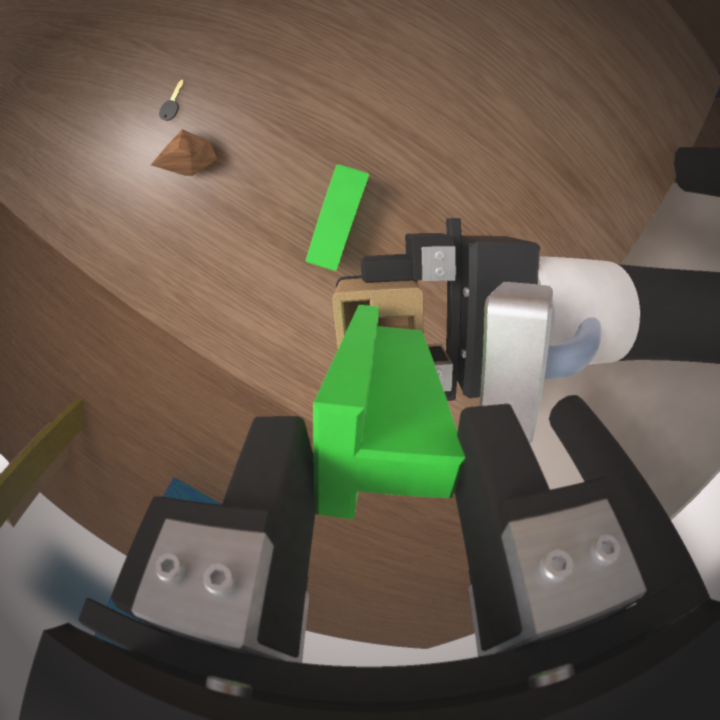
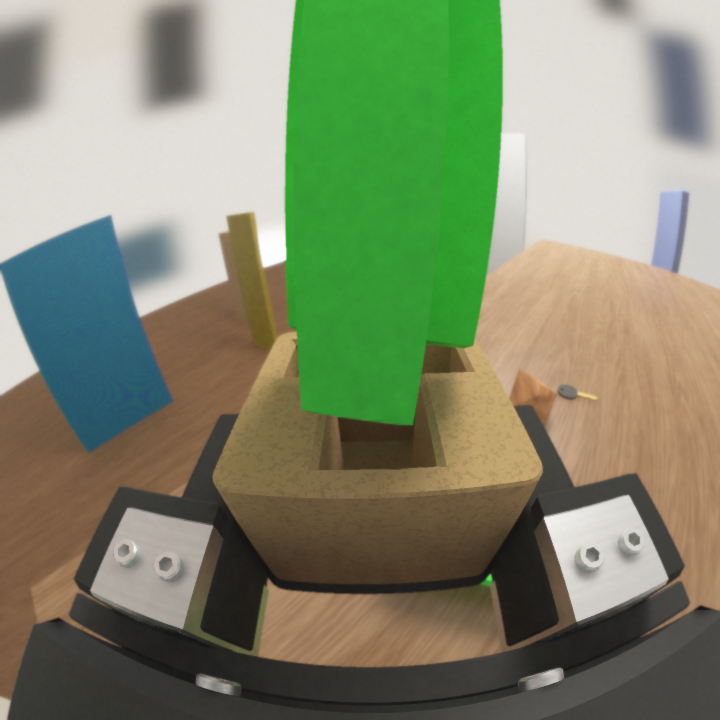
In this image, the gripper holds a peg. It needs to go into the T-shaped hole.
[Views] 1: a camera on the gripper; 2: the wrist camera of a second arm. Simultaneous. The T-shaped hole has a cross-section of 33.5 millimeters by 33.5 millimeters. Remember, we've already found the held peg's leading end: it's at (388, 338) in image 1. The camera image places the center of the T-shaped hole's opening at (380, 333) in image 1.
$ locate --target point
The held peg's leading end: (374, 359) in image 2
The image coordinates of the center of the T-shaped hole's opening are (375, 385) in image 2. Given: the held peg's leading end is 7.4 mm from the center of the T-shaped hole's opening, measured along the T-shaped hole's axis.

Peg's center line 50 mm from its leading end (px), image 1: (388, 383)
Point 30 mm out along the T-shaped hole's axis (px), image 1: (382, 359)
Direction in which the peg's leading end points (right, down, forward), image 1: [0.08, -0.35, 0.93]
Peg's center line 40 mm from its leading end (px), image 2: (390, 61)
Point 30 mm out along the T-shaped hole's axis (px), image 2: (367, 191)
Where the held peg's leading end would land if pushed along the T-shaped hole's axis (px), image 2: (375, 399)
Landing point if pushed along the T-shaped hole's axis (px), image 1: (387, 332)
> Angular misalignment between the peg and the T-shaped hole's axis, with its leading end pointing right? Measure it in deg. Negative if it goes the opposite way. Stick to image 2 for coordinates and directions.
-5
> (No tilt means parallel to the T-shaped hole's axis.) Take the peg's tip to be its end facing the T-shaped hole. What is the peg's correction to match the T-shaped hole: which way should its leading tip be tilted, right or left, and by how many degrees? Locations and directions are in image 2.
Right, 5 degrees
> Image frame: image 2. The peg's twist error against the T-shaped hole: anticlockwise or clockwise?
The twist error is clockwise.
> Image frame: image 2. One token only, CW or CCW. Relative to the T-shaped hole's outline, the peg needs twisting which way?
CCW
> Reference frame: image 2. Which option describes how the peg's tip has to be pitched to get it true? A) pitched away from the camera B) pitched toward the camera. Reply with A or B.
A
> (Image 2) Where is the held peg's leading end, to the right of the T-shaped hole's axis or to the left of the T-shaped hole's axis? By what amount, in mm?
Left, 0.1 mm
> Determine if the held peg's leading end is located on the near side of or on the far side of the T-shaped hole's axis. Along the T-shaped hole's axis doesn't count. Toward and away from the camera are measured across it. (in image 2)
Near side
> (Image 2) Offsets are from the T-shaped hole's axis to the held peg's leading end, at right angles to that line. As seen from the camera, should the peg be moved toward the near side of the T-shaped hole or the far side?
far
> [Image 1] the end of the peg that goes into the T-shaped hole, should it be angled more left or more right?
left
